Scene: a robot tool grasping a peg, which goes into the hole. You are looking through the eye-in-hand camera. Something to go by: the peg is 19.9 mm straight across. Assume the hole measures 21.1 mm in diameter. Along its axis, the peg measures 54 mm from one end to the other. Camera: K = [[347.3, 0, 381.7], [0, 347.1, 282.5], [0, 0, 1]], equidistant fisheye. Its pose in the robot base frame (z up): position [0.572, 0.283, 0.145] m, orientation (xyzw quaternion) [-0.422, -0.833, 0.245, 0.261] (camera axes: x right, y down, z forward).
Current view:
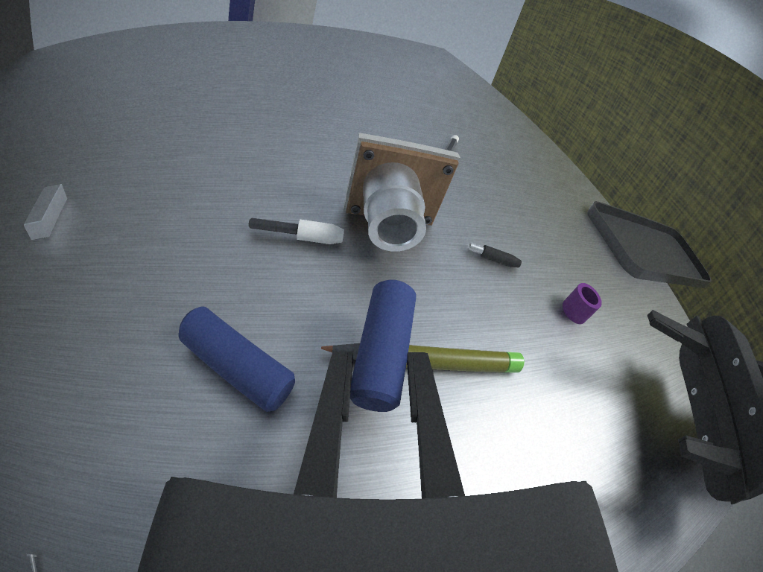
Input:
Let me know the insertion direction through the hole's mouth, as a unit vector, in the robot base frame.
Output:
[-0.82, -0.57, 0.00]

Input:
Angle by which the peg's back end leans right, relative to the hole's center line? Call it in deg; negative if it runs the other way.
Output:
-13

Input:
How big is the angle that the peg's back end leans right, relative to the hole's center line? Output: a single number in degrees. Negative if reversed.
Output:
-13

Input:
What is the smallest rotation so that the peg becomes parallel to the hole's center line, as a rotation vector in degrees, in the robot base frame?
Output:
[2, -3, 13]
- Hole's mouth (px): [397, 231]
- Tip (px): [395, 290]
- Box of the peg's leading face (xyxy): [378, 279, 412, 301]
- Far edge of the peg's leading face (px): [396, 301]
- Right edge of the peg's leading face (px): [412, 292]
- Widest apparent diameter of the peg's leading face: 35 px
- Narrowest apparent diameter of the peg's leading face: 21 px
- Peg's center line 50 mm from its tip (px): [375, 394]
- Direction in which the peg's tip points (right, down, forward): [0.17, -0.77, 0.62]
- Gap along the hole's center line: 3.9 cm
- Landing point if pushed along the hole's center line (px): [388, 232]
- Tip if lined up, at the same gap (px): [404, 289]
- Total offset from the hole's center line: 0.5 cm
